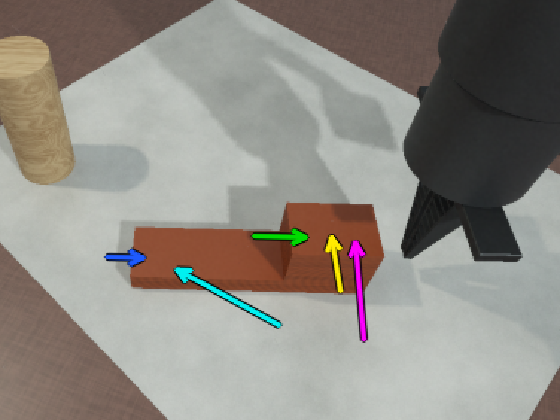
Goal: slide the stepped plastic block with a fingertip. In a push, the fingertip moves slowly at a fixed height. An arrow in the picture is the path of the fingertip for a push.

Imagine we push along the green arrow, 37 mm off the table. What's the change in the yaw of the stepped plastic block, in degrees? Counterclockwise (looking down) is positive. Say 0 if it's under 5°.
0
